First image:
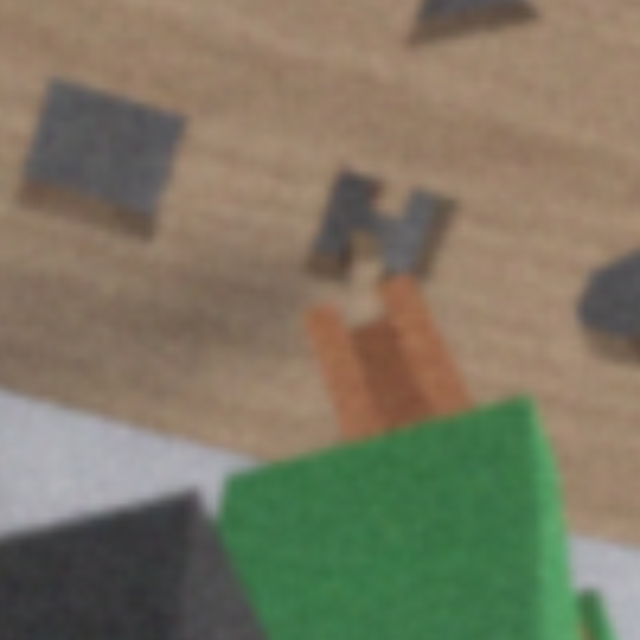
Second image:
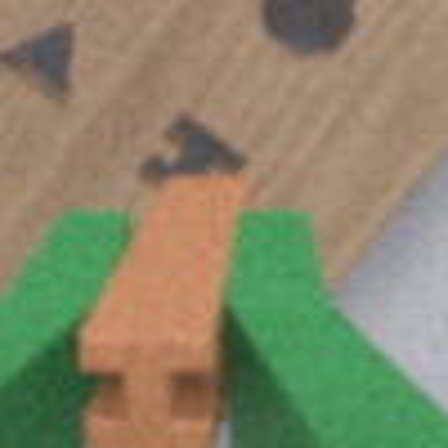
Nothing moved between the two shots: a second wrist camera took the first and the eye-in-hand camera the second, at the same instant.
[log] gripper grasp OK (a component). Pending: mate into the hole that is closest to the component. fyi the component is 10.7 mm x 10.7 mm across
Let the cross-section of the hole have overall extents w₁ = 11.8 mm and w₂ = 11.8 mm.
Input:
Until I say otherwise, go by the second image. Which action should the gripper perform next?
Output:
Swing the component's rear end 6° further from the camera, pivoting on its leading end. Twist it 37° clockwise, as seen from its rear end. Shift the component 4.6 mm to the left and 1.3 mm nearer to the camera. Then slide it straight in.
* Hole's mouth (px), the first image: [378, 239]
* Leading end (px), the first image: [372, 338]
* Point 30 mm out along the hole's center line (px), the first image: [406, 390]
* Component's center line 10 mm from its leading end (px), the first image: [393, 389]
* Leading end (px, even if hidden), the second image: [211, 214]
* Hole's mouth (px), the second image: [191, 170]
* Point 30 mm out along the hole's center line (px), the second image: [165, 238]
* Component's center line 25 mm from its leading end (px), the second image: [195, 258]
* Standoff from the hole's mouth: 11.8 mm
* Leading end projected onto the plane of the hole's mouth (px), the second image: [218, 188]
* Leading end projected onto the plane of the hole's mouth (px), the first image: [363, 282]
